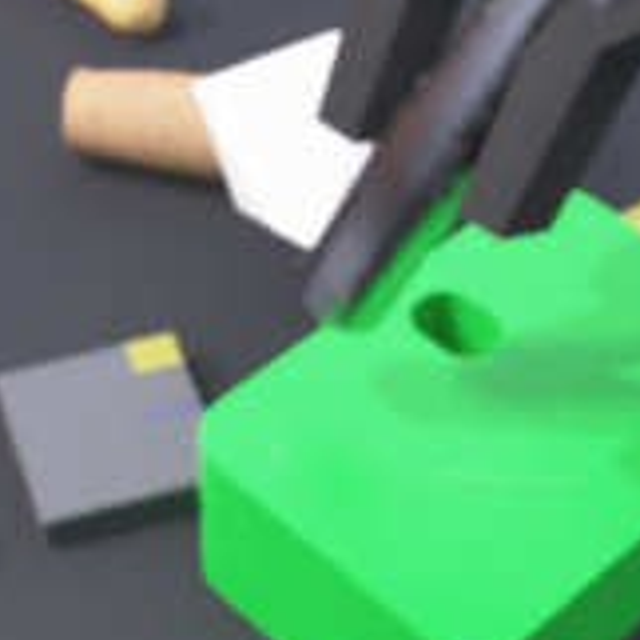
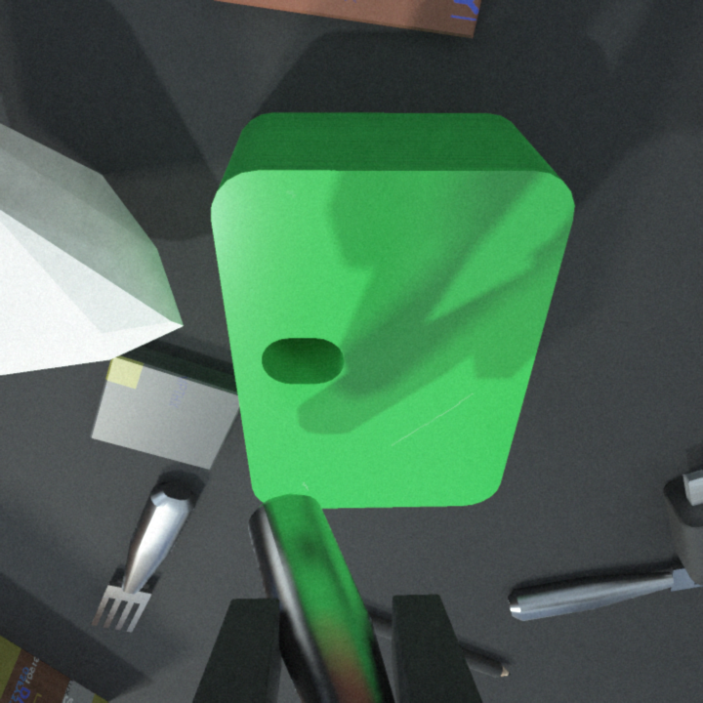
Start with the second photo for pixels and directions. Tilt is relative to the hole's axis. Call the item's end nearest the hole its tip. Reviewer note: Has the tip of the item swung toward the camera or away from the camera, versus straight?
The tip has swung 15° away from the camera.
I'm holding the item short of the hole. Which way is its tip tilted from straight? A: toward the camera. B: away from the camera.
B
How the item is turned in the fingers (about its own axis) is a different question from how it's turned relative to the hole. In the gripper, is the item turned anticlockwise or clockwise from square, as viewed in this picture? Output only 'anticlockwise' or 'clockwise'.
anticlockwise
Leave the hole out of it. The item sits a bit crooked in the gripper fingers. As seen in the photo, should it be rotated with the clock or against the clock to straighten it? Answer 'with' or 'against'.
with
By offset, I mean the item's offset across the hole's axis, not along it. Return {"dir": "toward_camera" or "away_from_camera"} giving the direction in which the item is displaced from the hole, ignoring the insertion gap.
{"dir": "away_from_camera"}
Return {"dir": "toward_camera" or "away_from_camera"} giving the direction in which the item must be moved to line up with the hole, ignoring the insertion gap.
{"dir": "toward_camera"}
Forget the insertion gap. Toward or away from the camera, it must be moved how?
Toward the camera
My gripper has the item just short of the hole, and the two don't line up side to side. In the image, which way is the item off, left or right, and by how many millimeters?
Left, 2.5 mm
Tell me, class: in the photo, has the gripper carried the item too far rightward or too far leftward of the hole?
It has carried it too far leftward.
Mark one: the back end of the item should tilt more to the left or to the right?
left
